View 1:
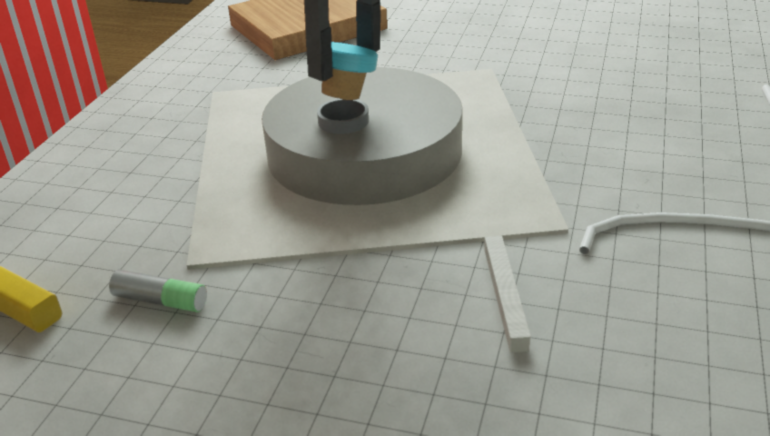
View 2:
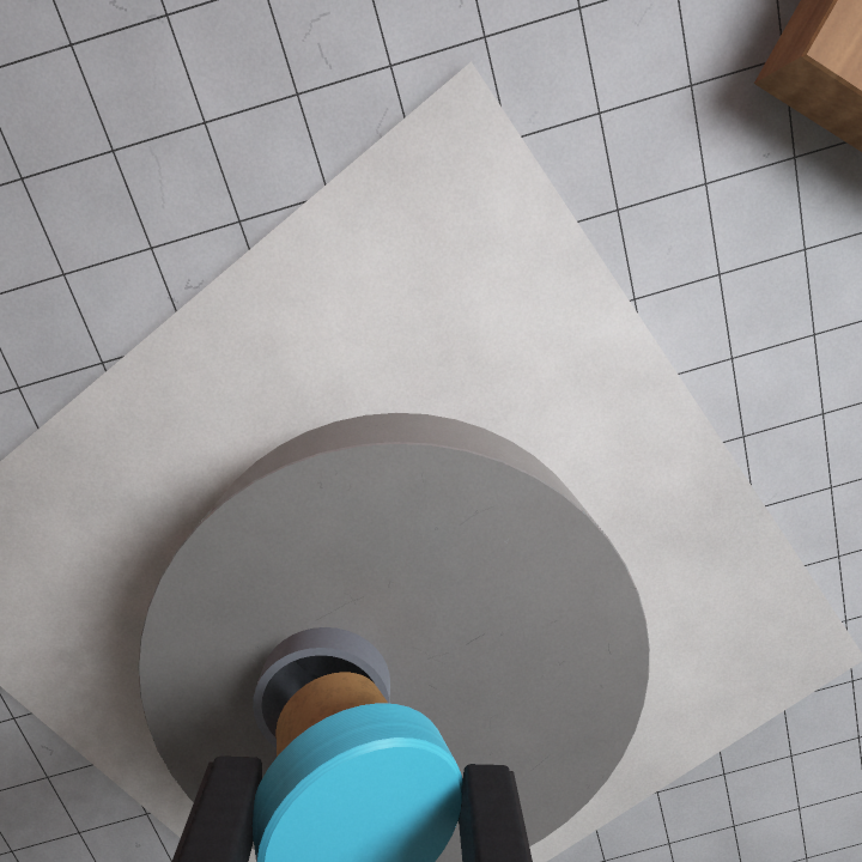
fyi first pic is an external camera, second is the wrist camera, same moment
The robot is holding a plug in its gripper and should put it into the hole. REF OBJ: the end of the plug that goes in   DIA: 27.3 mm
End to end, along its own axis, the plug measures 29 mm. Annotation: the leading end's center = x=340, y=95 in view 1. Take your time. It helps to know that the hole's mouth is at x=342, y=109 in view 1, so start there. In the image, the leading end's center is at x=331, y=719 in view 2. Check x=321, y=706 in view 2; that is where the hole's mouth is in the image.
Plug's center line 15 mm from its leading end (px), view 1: x=344, y=71
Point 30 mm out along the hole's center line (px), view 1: x=339, y=65
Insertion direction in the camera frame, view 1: [0.04, 0.82, 0.57]
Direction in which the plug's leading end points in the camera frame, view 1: [-0.17, 0.93, 0.32]
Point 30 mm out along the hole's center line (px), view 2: x=299, y=822
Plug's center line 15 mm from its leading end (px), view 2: x=348, y=772
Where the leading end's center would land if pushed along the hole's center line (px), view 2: x=335, y=695
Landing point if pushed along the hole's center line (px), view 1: x=341, y=106
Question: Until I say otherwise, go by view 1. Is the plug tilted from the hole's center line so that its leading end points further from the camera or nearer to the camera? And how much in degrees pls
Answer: 15 degrees nearer
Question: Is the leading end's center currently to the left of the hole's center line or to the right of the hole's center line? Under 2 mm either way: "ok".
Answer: ok
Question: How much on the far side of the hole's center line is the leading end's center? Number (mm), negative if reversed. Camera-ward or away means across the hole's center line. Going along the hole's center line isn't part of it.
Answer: +5
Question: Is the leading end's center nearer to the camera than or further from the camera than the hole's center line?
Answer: Further
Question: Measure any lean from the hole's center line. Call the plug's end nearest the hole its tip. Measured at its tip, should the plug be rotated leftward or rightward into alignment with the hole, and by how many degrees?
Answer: Rightward, 13°
